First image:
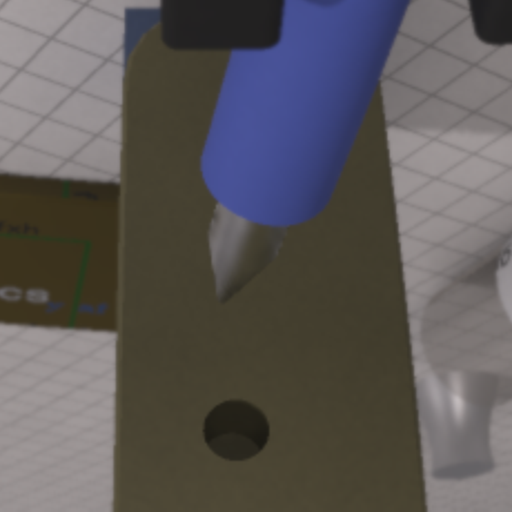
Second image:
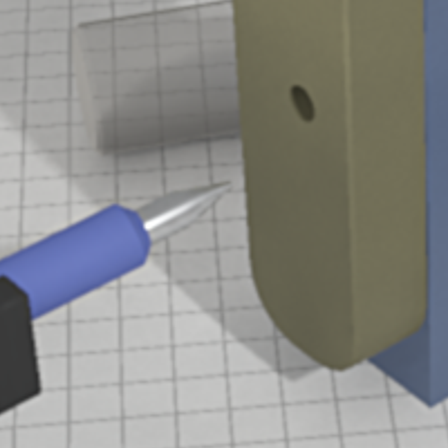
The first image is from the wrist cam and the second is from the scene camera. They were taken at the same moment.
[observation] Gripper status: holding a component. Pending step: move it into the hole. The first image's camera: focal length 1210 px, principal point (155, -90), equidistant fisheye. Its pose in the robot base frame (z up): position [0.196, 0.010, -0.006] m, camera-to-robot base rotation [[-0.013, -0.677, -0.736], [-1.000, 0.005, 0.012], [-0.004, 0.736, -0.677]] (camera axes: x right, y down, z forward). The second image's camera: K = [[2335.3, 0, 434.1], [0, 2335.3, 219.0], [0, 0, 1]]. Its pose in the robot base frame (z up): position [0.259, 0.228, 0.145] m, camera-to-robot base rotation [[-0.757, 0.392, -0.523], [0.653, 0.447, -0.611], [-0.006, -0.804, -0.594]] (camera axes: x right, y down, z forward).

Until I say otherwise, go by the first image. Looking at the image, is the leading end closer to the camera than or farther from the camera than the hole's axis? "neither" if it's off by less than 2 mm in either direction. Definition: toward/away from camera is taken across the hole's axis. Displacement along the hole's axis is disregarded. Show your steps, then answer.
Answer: The first image: leading end at (222, 299), hole at (236, 430)
The second image: leading end at (231, 183), hole at (302, 103)
Let g be the gap along the axis, d the offset away from the first image's camera, and s the offset to the right in the first image
s ≈ -2.4 mm
In the first image it looks 10.3 mm out along the axis: 0.31 g + 0.95 d + 0.03 s = 10.3
In the second image it looks 13.8 mm out along the axis: 0.87 g + 0.36 d + 0.34 s = 13.8
Solving: g = 14.2 mm, d = 6.3 mm
So: farther
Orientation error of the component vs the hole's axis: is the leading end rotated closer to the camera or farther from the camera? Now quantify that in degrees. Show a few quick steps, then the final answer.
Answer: Leading end at (222, 299)
30 mm back along its center line: (316, 31)
If it were straight, that would be at (239, 90)
The difference has a component of 73.5 px farther from the camera
At about 13.39 px/mm, that's 73.5 / 13.39 = 5.5 mm
Its tail end leans asin(5.5 / 30) = 11° that way, so its leading end points closer to the camera
So: closer, 11°
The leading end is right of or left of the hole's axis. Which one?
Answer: left
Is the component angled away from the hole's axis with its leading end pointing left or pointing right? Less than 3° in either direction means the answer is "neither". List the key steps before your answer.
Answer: Leading end at (222, 299)
30 mm back along its center line: (316, 31)
If it were straight, that would be at (239, 90)
The difference has a component of 72.2 px right
At about 16.51 px/mm, that's 72.2 / 16.51 = 4.4 mm
Its tail end leans asin(4.4 / 30) = 8° that way, so its leading end points left
So: left
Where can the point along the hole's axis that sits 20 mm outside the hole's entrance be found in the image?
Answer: (248, 346)
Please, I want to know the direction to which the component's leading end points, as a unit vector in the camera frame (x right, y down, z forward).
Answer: [-0.16, 0.78, 0.61]
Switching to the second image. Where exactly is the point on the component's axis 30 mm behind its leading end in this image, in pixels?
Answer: (40, 278)
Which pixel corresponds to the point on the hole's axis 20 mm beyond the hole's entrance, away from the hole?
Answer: (188, 156)
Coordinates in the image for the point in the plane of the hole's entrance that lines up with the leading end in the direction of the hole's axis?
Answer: (310, 145)
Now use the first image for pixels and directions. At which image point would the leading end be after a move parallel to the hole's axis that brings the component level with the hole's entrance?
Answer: (216, 362)
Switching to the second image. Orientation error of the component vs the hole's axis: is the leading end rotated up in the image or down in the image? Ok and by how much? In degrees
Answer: up, 1°
